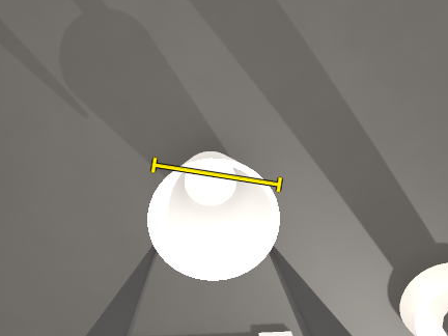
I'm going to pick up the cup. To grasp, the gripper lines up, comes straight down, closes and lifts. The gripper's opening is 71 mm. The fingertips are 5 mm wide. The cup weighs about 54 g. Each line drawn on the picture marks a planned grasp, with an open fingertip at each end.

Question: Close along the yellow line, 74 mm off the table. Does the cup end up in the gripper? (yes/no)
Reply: no
